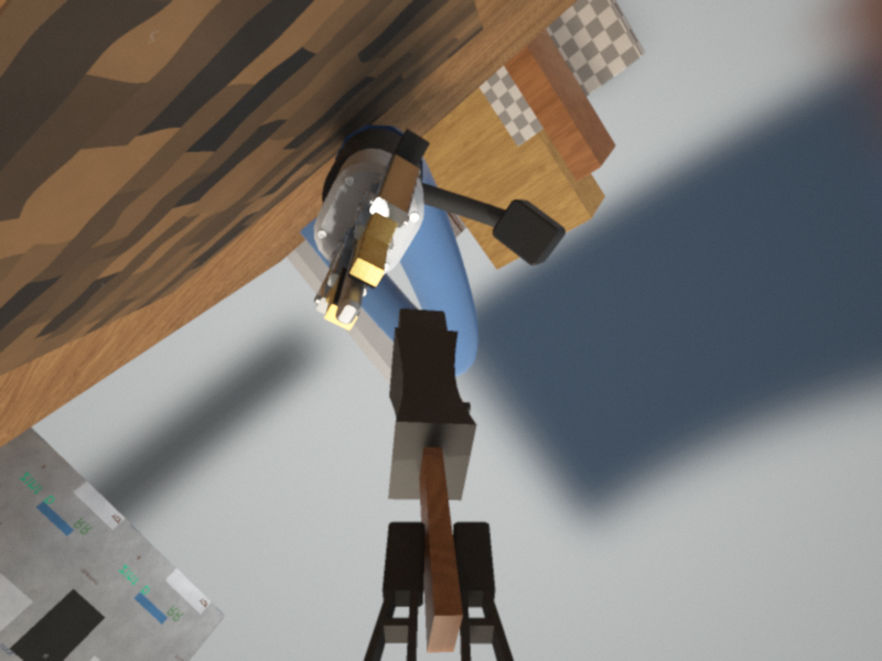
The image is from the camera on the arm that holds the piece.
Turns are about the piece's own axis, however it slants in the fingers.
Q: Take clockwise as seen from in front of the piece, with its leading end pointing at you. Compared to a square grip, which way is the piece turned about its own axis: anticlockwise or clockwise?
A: anticlockwise
